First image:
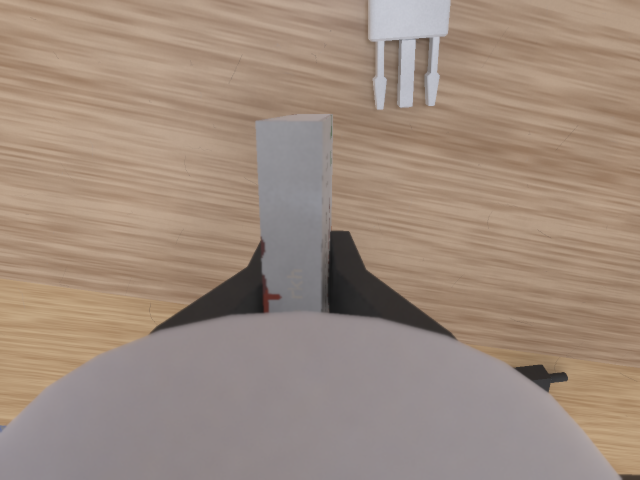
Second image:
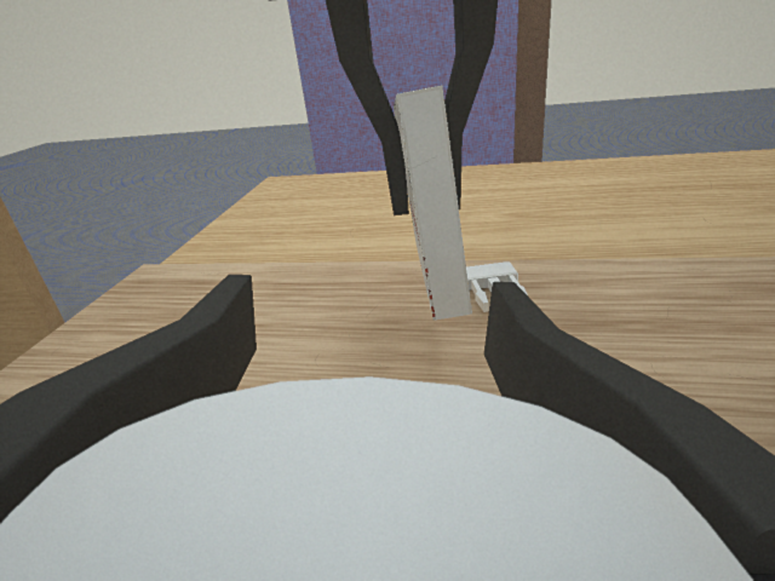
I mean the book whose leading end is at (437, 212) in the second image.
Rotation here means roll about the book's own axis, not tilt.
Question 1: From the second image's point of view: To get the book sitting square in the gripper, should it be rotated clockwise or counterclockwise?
Clockwise

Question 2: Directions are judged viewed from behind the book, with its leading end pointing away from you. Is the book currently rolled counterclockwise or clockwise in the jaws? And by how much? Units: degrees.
Clockwise, 4.6 deg
